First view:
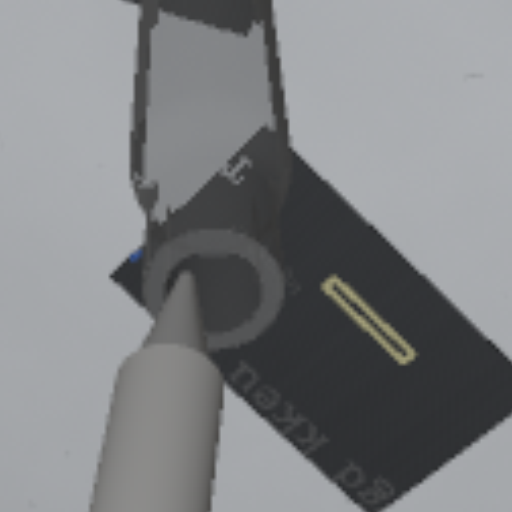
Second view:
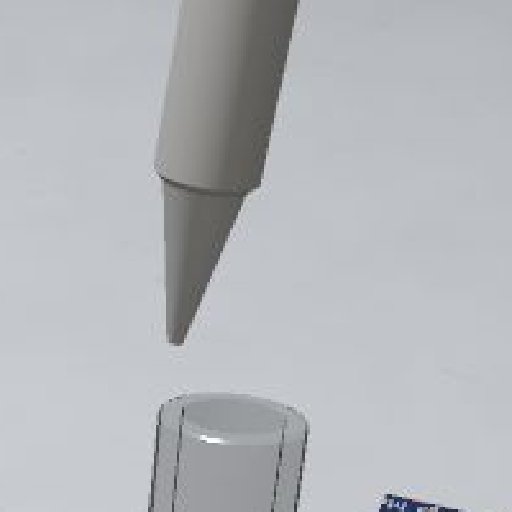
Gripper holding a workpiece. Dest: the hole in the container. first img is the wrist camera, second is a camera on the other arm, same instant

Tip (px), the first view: (186, 278)
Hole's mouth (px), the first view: (213, 292)
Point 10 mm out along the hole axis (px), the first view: (214, 336)
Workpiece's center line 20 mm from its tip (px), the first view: (170, 384)
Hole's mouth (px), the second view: (233, 416)
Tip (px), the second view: (175, 341)
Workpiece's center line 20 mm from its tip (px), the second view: (206, 177)
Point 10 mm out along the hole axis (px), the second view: (242, 339)
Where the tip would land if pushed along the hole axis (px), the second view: (167, 423)
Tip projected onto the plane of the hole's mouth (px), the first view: (187, 234)
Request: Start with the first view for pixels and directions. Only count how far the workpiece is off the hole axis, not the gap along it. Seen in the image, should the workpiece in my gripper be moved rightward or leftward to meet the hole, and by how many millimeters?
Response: Rightward, 3.4 mm
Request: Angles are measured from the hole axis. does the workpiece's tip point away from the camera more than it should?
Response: no
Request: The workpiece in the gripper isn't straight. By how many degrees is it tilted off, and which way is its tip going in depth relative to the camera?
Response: 4°, tip toward the camera
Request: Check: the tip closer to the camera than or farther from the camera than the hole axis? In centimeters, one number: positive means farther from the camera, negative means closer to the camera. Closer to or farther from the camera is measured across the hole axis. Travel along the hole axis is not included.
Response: -0.89
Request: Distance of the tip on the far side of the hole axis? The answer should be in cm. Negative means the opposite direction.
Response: -0.89
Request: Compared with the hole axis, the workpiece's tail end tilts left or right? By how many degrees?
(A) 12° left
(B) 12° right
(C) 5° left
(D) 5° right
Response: C
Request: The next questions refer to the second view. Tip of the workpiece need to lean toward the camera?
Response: Yes
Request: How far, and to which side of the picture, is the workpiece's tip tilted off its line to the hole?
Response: 5° to the left
